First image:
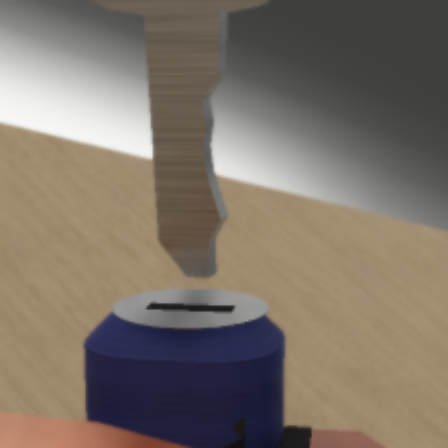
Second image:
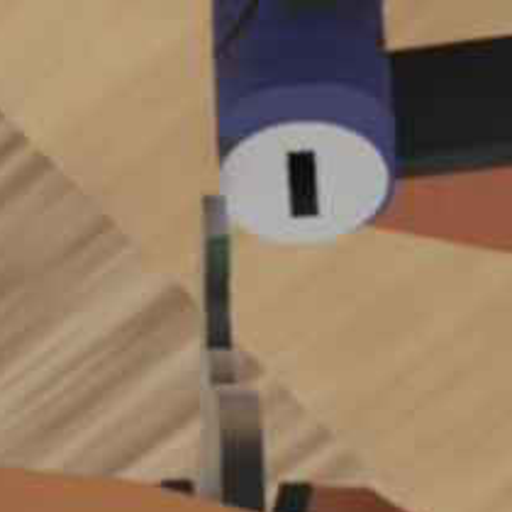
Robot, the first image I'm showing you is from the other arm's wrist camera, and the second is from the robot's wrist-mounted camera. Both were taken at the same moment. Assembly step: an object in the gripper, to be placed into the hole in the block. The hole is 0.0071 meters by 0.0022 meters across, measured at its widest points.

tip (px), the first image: (201, 275)
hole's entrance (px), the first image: (190, 308)
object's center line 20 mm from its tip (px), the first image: (187, 29)
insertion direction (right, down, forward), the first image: [0.00, 0.93, 0.38]
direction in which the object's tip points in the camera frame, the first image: [0.05, 0.93, 0.36]
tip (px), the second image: (213, 203)
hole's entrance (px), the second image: (302, 184)
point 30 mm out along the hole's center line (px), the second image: (324, 507)
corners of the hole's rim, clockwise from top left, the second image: (285, 151), (315, 148), (319, 215), (290, 217)
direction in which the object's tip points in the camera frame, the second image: [-0.04, -0.87, 0.48]
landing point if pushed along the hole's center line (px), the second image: (212, 193)
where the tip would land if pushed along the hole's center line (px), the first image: (201, 288)
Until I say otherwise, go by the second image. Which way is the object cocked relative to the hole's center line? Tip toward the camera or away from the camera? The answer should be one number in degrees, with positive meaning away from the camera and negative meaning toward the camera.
-3
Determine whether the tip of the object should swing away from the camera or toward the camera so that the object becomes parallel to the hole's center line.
away
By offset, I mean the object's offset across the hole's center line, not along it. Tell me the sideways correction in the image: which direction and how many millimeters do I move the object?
Right, 6.7 mm
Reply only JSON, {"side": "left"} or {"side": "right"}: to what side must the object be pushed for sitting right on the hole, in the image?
{"side": "right"}
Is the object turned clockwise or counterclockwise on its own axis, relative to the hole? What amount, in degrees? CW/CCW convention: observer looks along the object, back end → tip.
clockwise, 10°
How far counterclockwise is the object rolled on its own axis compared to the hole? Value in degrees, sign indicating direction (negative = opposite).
-10
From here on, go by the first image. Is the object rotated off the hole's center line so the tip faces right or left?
right
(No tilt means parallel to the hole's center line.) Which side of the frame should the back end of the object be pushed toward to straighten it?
Right
